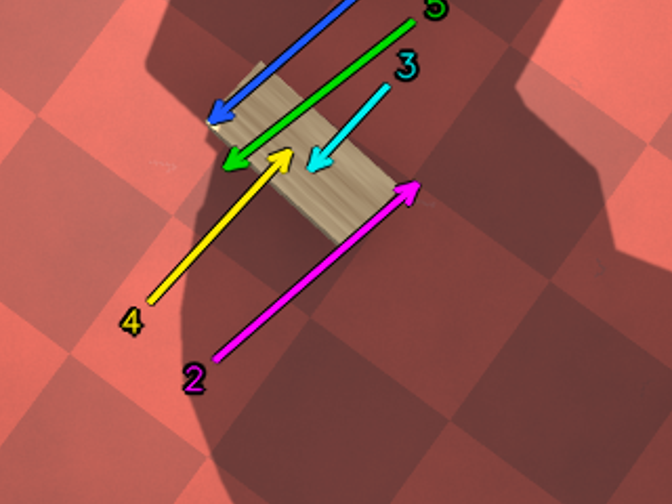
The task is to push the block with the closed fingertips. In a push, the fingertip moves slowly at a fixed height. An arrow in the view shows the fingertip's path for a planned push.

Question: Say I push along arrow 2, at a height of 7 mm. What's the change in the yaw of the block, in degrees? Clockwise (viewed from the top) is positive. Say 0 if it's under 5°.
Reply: -56
